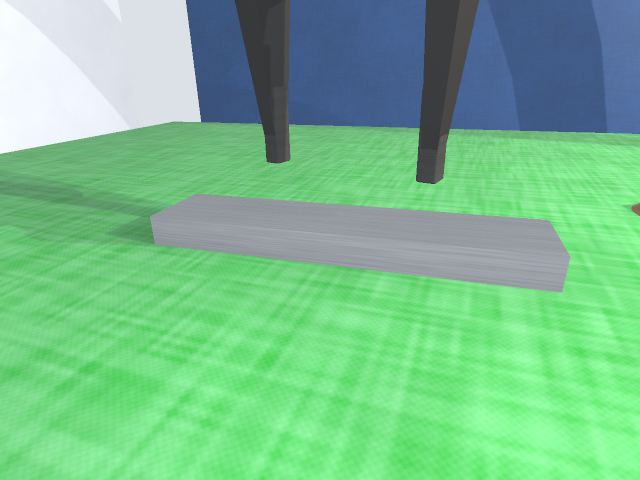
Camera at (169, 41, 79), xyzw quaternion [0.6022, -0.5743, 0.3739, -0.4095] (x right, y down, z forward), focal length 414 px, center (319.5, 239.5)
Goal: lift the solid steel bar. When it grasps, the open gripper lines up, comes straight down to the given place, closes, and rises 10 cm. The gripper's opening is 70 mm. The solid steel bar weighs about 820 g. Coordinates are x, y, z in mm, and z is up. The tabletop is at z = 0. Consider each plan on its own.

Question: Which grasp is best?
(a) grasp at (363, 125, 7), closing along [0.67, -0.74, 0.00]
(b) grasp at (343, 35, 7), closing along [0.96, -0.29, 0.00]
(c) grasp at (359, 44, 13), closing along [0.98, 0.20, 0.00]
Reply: (b)
